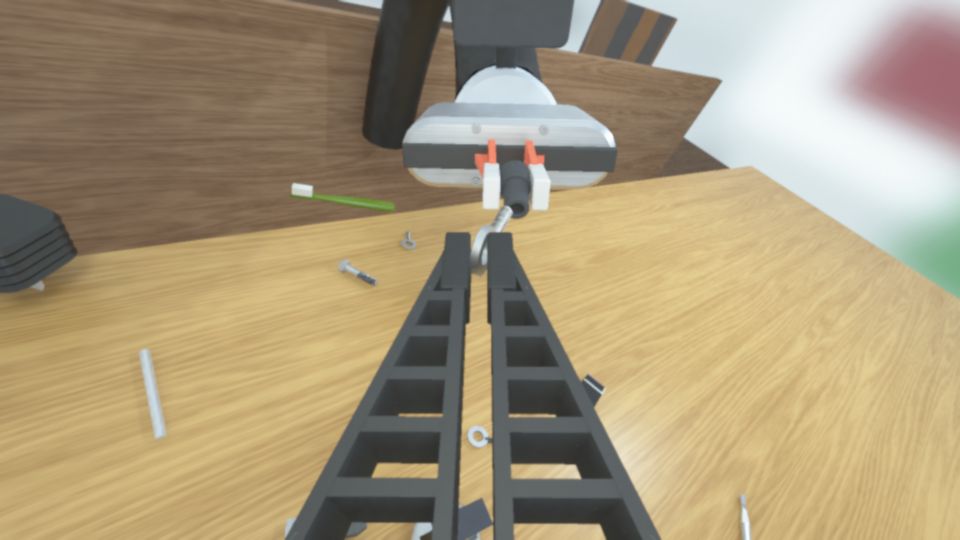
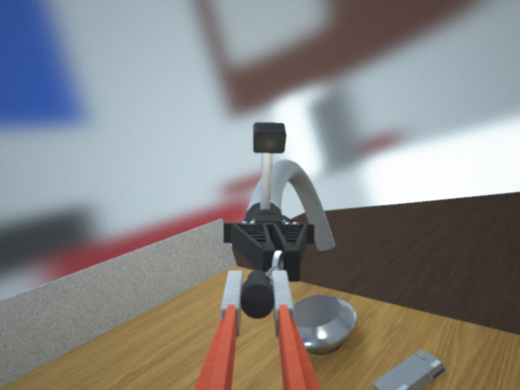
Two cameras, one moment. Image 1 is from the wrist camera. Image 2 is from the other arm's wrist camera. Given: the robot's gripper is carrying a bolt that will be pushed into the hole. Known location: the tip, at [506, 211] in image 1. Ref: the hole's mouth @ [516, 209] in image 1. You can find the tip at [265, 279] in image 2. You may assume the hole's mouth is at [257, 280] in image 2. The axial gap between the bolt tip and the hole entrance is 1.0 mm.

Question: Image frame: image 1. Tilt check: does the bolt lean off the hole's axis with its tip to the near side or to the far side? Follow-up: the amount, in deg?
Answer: far side, 3.3°
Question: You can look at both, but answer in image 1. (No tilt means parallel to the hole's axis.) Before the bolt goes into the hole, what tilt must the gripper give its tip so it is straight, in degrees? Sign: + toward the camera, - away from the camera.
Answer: +3.3°
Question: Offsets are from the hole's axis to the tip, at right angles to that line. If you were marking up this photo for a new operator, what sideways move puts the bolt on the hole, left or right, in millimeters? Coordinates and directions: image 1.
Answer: Right, 3.8 mm
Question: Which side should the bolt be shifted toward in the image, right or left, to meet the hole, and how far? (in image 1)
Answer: Right, 3.8 mm
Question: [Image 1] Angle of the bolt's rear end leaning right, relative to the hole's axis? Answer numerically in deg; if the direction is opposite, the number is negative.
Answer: -21.2
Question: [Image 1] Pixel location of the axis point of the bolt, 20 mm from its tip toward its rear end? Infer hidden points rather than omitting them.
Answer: [486, 244]
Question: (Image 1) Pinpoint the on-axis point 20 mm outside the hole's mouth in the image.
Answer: [519, 246]
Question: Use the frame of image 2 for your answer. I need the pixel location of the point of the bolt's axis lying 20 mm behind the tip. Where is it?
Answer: [277, 268]
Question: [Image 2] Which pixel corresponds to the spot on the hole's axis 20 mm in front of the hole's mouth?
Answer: [257, 268]
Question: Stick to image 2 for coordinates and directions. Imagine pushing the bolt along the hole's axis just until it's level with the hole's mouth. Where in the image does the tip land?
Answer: [265, 280]
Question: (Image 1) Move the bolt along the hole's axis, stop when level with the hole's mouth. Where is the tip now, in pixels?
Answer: [506, 209]
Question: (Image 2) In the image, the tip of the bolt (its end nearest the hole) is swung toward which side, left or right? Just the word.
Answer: left
